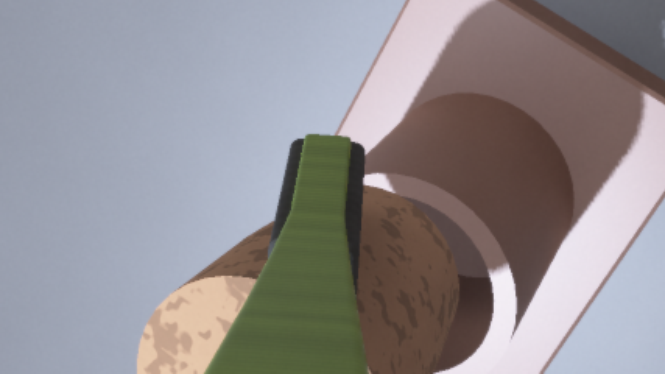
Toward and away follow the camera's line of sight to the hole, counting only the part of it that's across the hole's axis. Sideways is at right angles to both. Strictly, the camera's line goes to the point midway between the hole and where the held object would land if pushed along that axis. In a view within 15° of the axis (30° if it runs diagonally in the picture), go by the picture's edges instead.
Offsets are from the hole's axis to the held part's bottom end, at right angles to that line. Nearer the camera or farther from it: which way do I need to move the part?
Farther from it.

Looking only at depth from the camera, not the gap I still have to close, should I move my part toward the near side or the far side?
Toward the far side.
